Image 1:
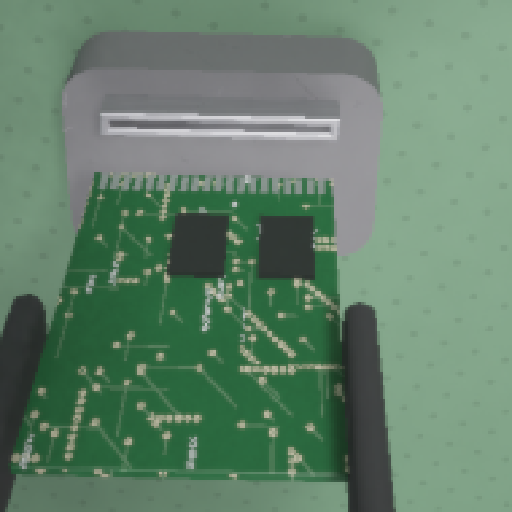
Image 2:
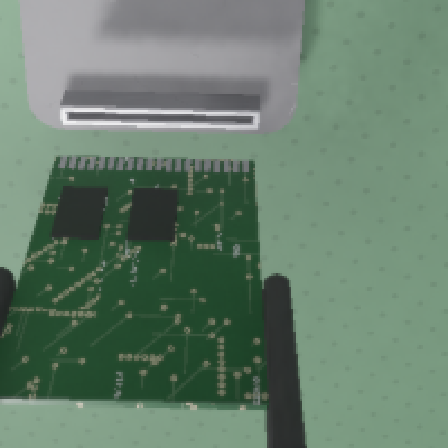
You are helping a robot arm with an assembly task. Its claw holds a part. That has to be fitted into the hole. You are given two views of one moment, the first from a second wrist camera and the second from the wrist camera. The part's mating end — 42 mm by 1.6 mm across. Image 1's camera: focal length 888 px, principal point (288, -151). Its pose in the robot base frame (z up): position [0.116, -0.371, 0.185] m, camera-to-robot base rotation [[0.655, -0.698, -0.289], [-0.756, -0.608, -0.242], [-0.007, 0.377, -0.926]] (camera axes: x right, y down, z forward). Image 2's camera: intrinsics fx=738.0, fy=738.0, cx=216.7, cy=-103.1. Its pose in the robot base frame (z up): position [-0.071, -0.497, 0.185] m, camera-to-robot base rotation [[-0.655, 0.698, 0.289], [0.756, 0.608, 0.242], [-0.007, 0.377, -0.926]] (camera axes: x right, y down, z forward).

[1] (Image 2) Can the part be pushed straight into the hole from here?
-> Yes. It's lined up and straight, so guide it straight in.

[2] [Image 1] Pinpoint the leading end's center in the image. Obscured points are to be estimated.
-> (213, 178)

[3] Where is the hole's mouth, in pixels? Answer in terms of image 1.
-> (219, 128)

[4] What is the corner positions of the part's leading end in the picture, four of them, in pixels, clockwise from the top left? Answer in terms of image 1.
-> (96, 172), (331, 178), (330, 185), (96, 179)

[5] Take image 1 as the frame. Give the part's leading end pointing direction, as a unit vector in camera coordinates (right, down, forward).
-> [0.01, -0.38, 0.93]

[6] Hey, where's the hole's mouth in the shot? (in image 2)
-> (160, 118)

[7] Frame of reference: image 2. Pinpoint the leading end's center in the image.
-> (155, 159)

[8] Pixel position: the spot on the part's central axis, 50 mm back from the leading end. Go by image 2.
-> (127, 397)

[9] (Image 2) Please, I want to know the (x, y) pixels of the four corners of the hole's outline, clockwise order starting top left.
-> (67, 112), (252, 117), (252, 124), (67, 119)

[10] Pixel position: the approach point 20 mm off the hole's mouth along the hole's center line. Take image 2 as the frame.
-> (152, 183)

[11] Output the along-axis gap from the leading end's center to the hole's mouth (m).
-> 0.0134 m

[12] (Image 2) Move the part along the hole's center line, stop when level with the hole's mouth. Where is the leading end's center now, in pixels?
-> (160, 118)

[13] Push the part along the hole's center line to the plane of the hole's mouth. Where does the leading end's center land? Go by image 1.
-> (219, 128)
